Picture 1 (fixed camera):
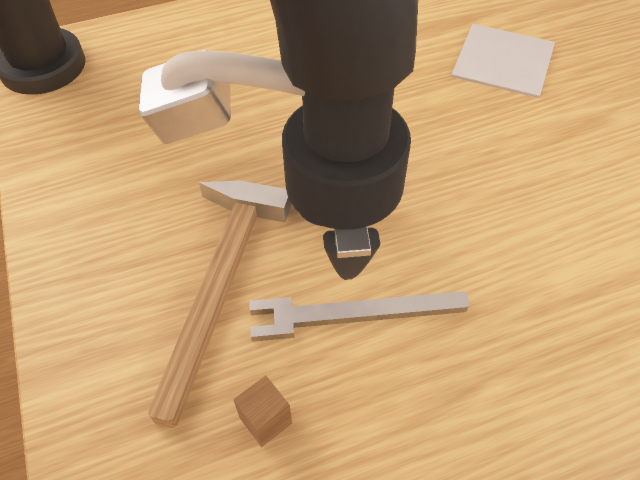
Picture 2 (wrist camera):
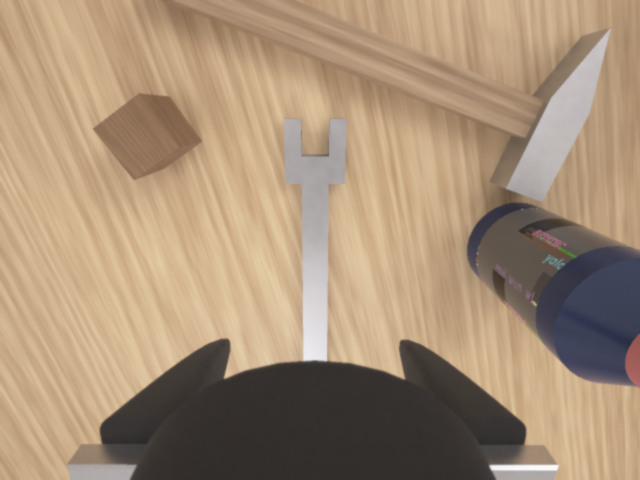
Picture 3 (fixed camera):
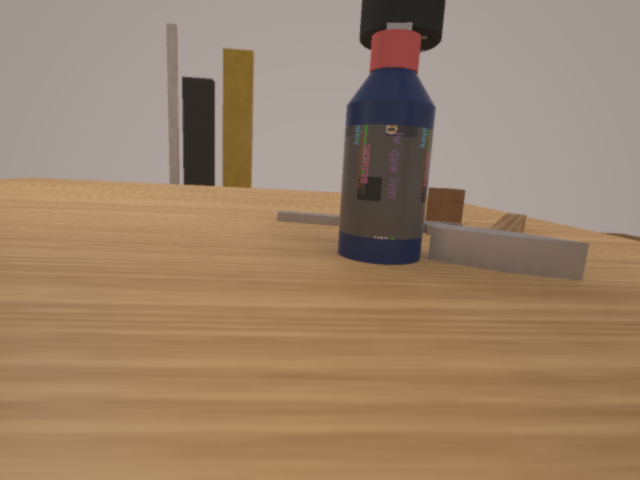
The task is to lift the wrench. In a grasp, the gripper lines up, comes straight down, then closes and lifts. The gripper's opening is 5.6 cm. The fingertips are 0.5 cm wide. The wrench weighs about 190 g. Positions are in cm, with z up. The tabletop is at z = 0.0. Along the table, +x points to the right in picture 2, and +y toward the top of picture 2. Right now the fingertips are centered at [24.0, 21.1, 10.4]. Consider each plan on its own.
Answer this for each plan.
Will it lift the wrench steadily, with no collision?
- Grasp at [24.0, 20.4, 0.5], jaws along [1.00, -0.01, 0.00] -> Yes.
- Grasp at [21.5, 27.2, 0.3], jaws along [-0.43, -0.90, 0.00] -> No.
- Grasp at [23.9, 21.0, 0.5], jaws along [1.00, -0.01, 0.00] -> Yes.
